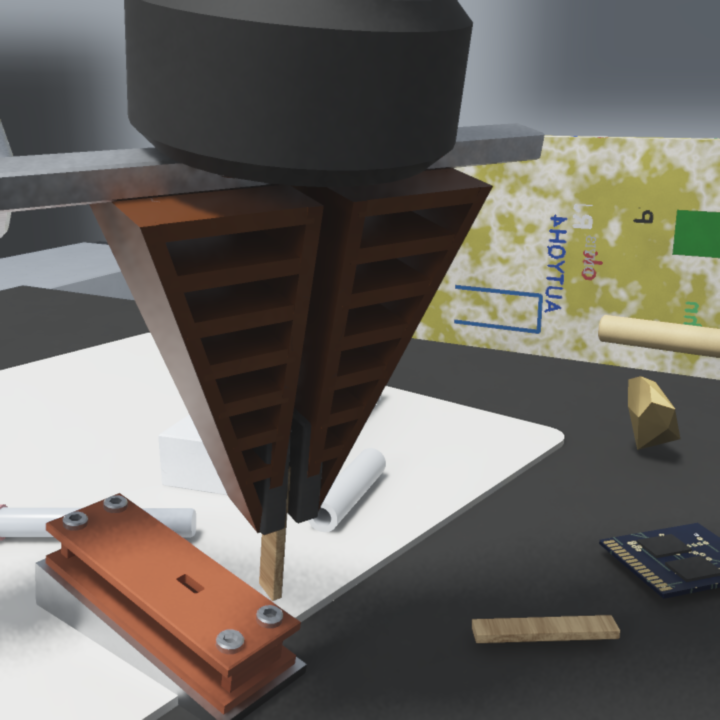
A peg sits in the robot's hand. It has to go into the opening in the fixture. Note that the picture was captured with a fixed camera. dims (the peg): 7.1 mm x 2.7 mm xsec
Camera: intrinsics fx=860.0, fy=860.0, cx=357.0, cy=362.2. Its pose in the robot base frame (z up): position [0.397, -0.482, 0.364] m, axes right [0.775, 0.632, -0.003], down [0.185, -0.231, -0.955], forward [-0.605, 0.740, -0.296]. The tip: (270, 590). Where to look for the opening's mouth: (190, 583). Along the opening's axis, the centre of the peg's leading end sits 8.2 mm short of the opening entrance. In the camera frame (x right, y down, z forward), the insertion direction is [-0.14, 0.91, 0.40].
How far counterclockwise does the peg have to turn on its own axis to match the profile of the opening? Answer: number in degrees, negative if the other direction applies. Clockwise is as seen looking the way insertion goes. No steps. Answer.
16.3
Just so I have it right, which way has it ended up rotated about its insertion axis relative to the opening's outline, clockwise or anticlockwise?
Clockwise
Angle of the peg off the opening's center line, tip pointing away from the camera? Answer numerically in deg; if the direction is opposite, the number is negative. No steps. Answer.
4.2
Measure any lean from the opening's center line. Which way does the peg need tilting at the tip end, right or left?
Left
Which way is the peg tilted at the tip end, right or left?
Right
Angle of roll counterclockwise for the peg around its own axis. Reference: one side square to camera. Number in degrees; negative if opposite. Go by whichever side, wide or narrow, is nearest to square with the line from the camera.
30.9
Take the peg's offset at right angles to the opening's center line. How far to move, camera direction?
10.5 mm away from the camera.
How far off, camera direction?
10.5 mm too close to the camera.
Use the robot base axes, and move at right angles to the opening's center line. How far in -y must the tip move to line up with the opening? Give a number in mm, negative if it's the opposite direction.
5.8
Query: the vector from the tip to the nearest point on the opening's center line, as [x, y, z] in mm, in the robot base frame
[-21.0, -5.8, 3.9]
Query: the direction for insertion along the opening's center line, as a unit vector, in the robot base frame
[-0.18, 0.00, -0.98]
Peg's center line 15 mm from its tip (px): (273, 541)
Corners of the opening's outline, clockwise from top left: (175, 578), (185, 573), (205, 588), (195, 594)
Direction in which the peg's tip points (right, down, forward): [-0.09, 0.88, 0.47]
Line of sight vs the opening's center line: 51.0°
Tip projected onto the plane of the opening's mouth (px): (267, 617)
